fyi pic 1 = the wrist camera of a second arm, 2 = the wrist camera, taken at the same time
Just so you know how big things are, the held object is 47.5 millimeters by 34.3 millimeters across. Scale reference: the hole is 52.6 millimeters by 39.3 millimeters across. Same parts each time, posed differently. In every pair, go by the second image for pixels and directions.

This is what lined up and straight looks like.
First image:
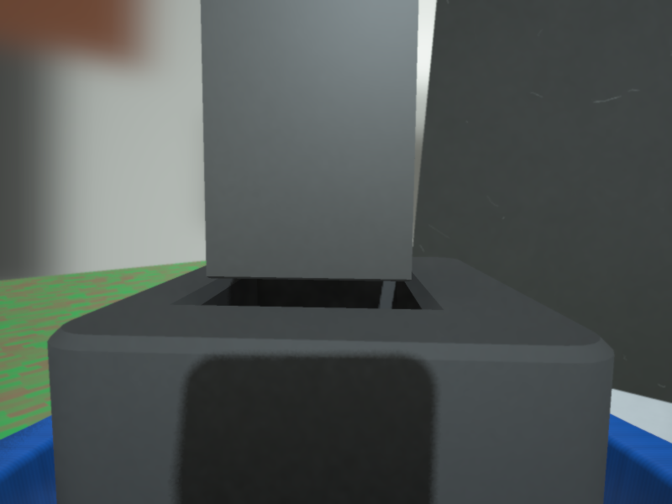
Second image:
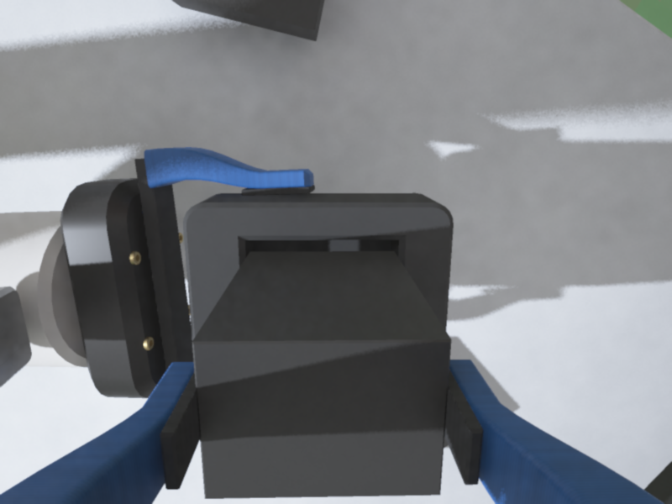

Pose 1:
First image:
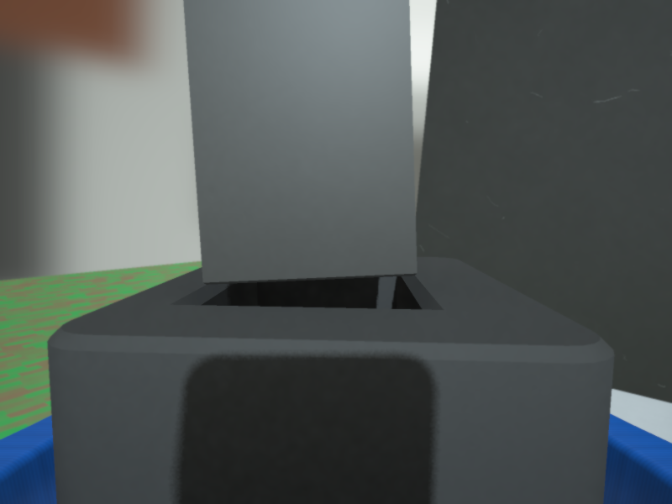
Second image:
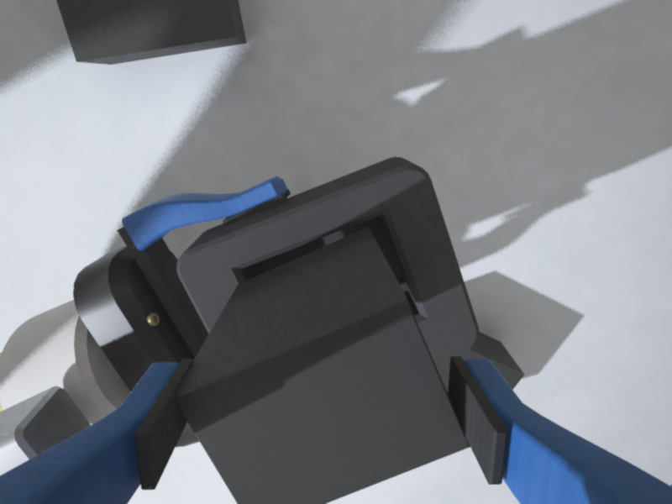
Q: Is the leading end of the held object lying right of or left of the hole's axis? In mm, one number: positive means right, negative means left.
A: -2.9
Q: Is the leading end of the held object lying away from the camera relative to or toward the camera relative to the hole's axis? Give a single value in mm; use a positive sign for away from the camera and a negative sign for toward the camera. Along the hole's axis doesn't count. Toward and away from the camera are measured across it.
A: 0.5
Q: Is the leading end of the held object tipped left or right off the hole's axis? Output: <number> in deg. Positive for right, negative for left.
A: 0
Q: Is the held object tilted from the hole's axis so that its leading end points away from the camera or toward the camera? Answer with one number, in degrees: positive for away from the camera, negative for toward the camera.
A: 3
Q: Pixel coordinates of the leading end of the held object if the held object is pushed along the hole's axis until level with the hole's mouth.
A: (323, 295)
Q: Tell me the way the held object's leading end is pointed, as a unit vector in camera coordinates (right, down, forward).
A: [-0.02, -0.24, 0.97]

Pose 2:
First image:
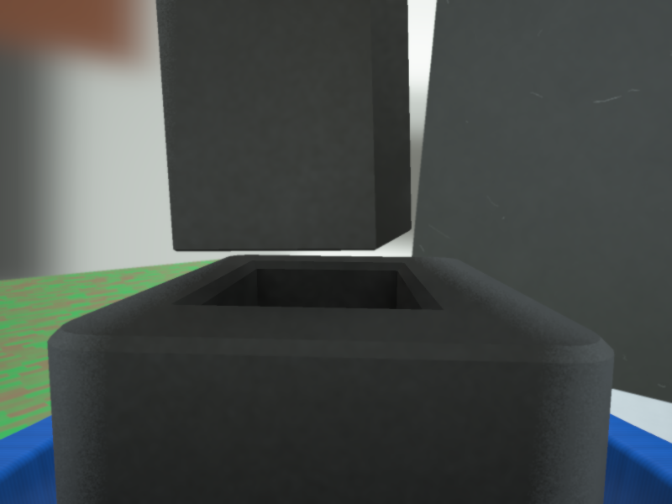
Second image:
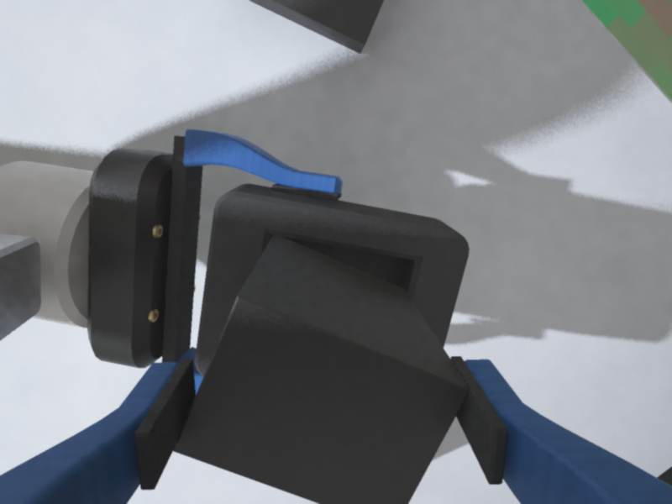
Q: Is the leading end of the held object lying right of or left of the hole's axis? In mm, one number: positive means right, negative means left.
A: -4.9
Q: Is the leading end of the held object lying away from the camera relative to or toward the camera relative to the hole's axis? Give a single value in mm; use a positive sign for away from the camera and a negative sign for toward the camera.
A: -1.5
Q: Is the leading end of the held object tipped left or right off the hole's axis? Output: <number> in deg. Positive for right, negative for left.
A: -1
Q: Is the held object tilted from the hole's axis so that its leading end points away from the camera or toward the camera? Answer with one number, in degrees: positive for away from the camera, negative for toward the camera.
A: 2
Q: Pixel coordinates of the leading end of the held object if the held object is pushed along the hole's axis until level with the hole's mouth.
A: (319, 297)
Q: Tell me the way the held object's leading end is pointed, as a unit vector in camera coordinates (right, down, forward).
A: [-0.03, -0.20, 0.98]
